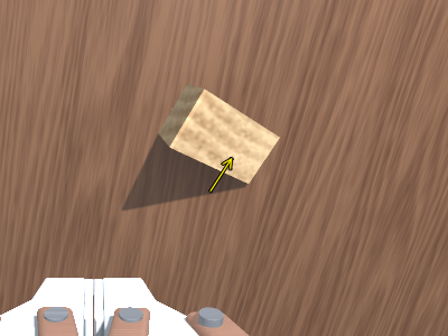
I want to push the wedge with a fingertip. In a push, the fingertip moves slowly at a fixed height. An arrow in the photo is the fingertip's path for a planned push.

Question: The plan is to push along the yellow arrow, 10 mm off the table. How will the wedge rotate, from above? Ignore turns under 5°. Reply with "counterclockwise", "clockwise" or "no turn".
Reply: counterclockwise
